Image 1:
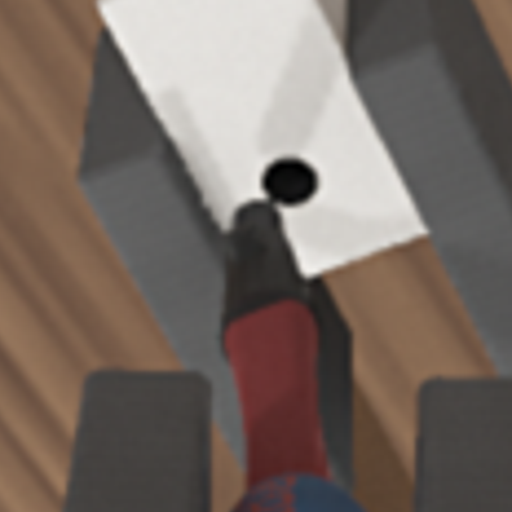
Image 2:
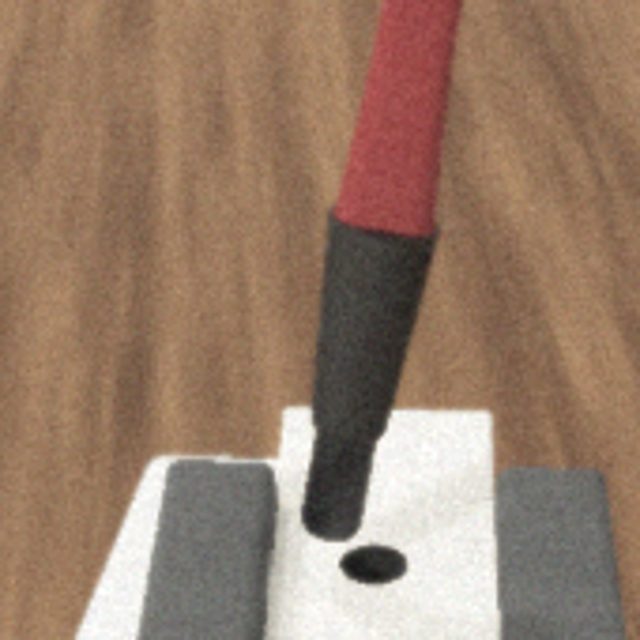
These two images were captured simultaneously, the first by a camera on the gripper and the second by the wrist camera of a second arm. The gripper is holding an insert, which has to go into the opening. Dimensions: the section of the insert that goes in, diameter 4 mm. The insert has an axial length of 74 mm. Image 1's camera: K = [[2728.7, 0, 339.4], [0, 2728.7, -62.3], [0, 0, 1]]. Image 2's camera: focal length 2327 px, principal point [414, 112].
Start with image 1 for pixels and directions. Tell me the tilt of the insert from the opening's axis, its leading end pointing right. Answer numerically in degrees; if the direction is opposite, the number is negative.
-4
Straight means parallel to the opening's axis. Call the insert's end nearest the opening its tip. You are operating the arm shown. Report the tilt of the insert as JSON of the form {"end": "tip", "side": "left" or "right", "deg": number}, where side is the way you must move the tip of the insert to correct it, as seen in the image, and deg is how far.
{"end": "tip", "side": "right", "deg": 4}
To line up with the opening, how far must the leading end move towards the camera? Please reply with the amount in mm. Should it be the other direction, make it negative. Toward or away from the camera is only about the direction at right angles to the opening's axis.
2
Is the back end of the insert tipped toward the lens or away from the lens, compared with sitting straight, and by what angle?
Toward the lens, 11°
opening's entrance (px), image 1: [290, 181]
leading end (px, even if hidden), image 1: [256, 219]
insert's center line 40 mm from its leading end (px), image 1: [286, 468]
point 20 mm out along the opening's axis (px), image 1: [284, 336]
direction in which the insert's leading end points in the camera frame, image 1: [-0.07, -0.28, 0.96]
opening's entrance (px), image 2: [374, 564]
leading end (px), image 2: [329, 530]
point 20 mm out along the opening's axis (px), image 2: [380, 285]
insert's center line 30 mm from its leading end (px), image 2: [409, 76]
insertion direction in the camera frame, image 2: [-0.03, 0.92, 0.40]
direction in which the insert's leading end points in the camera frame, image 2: [-0.17, 0.95, 0.26]
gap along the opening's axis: 3 mm
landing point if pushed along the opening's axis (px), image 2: [329, 567]
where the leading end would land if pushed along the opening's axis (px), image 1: [258, 199]
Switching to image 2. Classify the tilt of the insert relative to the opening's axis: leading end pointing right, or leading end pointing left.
left
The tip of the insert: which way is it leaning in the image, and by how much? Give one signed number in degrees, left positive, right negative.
8°
